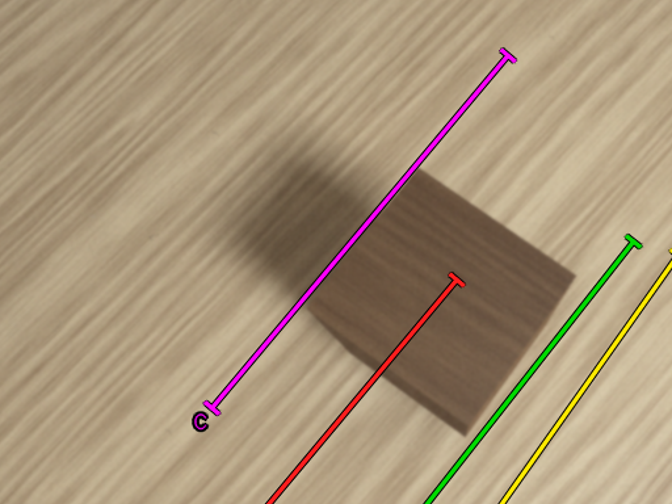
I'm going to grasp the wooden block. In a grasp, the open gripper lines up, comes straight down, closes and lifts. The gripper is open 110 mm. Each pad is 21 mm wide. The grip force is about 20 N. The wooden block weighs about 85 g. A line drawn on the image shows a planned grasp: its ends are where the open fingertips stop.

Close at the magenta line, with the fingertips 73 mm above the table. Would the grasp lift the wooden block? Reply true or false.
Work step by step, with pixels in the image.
Open fingertips: (211, 408) and (508, 55)
Way in: clear.
Between the pads: nothing. They close 10 mm short of it.
Answer: false
